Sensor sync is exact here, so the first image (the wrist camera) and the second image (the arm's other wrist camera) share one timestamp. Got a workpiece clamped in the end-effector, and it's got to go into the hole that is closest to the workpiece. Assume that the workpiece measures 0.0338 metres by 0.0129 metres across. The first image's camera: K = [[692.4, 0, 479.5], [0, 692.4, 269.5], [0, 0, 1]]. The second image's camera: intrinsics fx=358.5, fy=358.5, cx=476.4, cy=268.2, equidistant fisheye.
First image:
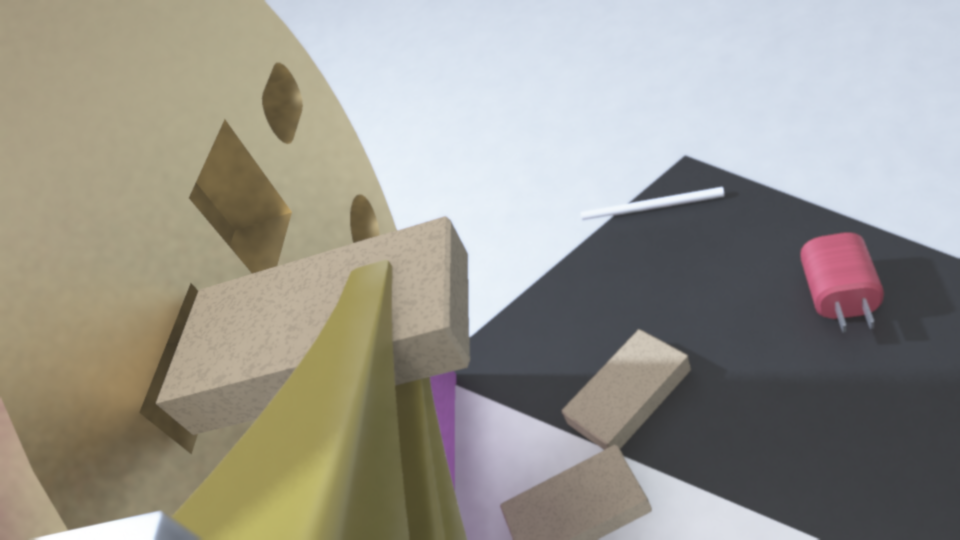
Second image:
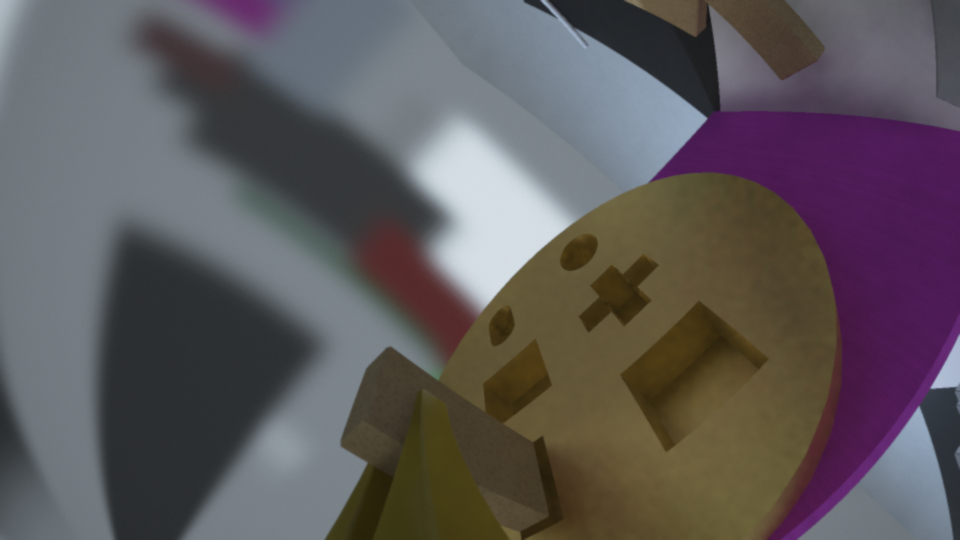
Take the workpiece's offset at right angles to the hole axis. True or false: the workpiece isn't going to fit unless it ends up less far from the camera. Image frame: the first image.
False
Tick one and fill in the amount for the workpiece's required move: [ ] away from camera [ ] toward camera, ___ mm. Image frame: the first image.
Away from camera, 1 mm
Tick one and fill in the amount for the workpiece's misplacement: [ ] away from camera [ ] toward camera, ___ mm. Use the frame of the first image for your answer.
Toward camera, 1 mm
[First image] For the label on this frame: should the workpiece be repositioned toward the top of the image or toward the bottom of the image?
Bottom
